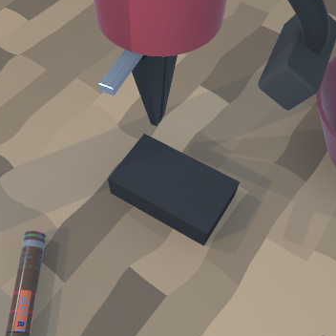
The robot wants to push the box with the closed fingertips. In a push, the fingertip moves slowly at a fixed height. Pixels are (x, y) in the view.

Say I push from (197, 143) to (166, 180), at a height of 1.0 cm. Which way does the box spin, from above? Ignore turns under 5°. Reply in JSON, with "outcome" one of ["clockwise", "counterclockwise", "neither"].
{"outcome": "counterclockwise"}
